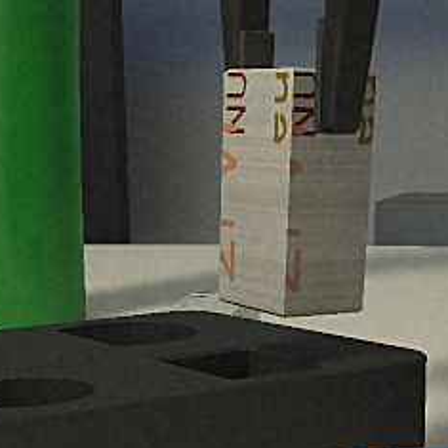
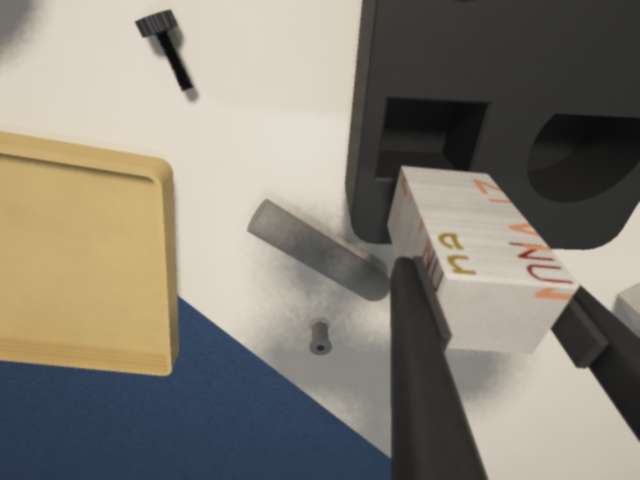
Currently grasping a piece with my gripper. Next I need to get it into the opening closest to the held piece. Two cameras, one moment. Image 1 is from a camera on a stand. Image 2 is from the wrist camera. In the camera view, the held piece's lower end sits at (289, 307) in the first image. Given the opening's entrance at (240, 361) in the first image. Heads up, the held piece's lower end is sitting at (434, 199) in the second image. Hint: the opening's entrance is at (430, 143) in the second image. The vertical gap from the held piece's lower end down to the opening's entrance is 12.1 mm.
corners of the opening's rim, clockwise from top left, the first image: (154, 358), (247, 346), (330, 364), (232, 379)
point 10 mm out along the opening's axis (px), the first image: (240, 322)
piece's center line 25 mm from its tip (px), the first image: (293, 208)
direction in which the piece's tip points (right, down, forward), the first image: [-0.03, 0.96, 0.27]
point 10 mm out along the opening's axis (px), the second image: (438, 153)
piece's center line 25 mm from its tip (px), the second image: (453, 238)
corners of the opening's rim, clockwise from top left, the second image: (388, 99), (489, 104), (466, 182), (376, 178)
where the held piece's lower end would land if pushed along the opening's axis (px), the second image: (425, 185)
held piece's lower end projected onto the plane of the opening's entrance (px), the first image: (289, 353)
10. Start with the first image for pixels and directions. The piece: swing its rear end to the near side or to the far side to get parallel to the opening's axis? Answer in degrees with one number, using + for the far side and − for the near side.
1
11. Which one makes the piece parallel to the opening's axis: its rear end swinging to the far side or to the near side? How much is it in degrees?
1° to the far side
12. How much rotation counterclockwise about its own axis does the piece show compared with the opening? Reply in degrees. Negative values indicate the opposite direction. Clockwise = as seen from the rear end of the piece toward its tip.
-2
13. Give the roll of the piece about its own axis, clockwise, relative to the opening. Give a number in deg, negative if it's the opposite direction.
2
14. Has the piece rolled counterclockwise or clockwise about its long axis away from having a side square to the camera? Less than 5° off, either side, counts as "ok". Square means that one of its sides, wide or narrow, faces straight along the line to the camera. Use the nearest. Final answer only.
counterclockwise
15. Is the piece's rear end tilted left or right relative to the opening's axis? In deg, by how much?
3° right
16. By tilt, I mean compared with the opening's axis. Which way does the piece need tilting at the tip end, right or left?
Right
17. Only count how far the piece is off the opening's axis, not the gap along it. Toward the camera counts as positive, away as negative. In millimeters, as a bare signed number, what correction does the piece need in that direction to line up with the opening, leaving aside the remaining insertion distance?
11.5
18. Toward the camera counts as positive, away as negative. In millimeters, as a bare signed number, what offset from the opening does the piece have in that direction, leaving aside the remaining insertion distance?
-11.5
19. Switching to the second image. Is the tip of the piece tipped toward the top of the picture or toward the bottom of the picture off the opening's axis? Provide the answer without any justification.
up
